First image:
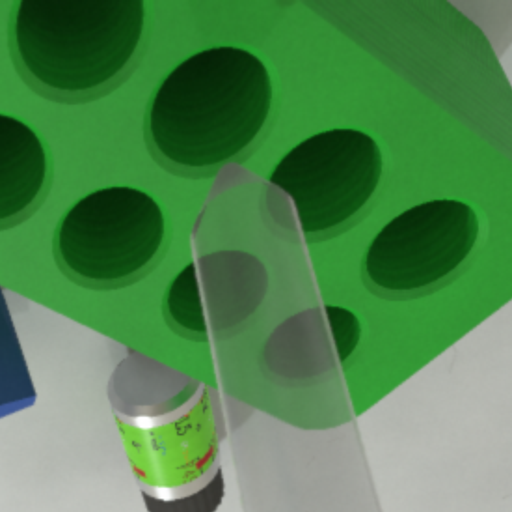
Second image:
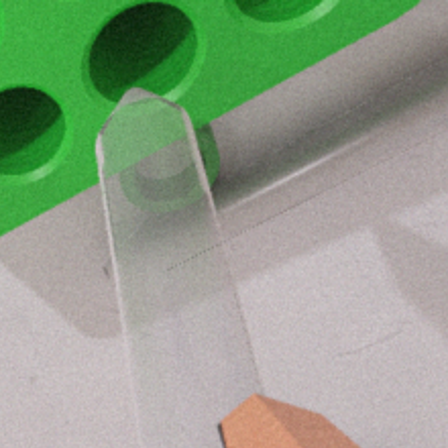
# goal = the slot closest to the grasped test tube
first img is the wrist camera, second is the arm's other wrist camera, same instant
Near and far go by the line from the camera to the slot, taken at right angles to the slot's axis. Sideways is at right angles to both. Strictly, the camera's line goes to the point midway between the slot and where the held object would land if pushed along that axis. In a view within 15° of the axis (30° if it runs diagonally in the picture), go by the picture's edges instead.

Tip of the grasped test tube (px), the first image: (229, 174)
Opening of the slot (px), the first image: (211, 114)
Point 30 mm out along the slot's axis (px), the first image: (242, 252)
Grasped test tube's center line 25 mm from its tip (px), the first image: (258, 294)
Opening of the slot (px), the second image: (142, 59)
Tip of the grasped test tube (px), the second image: (134, 98)
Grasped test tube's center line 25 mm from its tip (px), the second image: (153, 191)
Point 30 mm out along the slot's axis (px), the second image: (165, 163)
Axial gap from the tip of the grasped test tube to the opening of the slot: 10.9 mm
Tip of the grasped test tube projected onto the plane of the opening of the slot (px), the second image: (127, 63)
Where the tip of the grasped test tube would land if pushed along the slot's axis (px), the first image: (218, 127)

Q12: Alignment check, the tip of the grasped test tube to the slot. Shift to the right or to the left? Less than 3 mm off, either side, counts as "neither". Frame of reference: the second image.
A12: neither

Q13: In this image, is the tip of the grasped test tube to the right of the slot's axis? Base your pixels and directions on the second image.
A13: No

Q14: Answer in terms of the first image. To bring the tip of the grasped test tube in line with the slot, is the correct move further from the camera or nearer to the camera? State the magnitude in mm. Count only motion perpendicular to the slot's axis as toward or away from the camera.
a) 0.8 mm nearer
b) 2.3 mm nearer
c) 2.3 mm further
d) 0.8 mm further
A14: b

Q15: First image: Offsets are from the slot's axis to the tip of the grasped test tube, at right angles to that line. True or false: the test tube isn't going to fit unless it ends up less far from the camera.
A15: True
